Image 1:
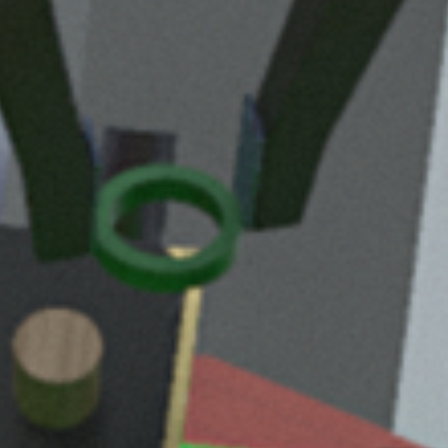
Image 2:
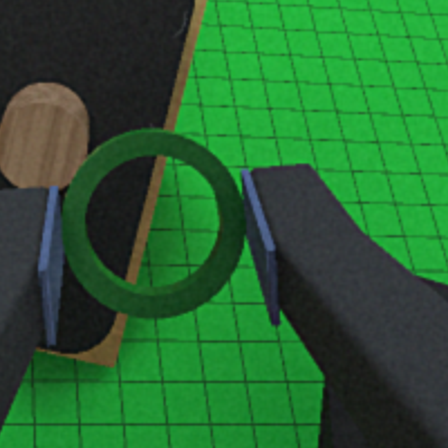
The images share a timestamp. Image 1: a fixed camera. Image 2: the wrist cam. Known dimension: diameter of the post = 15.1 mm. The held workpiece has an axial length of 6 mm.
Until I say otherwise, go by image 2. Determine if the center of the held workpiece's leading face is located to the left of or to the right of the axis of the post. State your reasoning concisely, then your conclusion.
Leading end at (152, 218), post at (41, 148)
Gap along the axis ≈ 32.0 mm
Pushed straight on, it lands at (145, 155)
Its miss has a component of 105.1 px to the right
Scale that way ≈ 6.12 px/mm
Offset = 105.1 / 6.12 = 17.2 mm
So: right
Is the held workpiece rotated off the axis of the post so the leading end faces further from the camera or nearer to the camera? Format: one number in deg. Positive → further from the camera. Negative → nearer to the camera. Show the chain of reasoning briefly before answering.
Leading end at (152, 218)
10 mm back along its center line: (154, 230)
If it were straight, that would be at (154, 243)
The difference has a component of 13.1 px nearer to the camera
At about 7.51 px/mm, that's 13.1 / 7.51 = 1.7 mm
Its rear end leans asin(1.7 / 10) = 10° that way, so its leading end points further from the camera
So: 10
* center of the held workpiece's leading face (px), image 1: (165, 240)
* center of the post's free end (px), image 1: (57, 345)
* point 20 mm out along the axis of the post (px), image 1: (59, 281)
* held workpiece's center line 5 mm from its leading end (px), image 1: (166, 219)
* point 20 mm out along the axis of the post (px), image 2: (33, 184)
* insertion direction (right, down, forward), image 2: [0.00, -0.11, 0.99]
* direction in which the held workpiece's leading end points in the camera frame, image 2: [0.00, 0.07, 1.00]
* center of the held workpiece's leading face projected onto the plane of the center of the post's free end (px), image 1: (156, 344)
